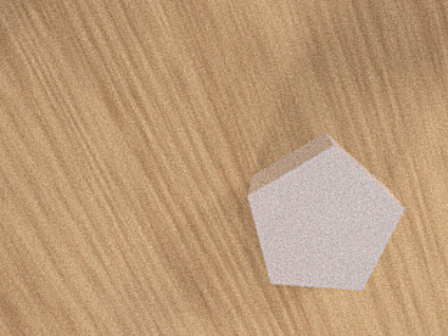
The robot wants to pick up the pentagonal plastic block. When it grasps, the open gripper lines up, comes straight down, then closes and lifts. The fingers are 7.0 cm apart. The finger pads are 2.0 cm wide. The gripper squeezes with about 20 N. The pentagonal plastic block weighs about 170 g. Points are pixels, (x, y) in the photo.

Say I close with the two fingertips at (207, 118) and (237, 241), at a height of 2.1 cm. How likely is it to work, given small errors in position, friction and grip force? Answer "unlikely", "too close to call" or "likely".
unlikely
